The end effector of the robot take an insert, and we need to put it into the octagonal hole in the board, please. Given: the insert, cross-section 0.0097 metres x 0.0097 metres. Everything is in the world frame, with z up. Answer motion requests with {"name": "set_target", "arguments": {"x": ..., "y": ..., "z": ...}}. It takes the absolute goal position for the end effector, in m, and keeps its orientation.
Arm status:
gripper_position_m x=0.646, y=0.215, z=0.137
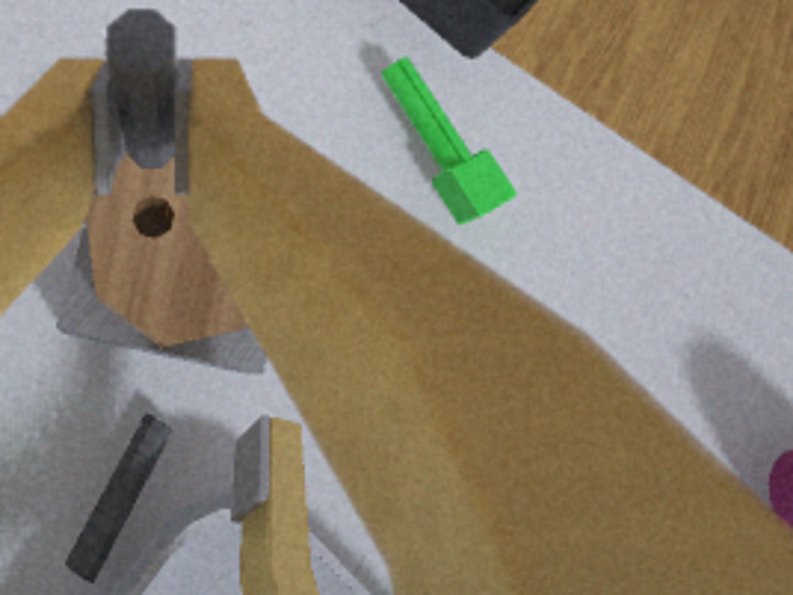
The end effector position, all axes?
x=0.646, y=0.215, z=0.137
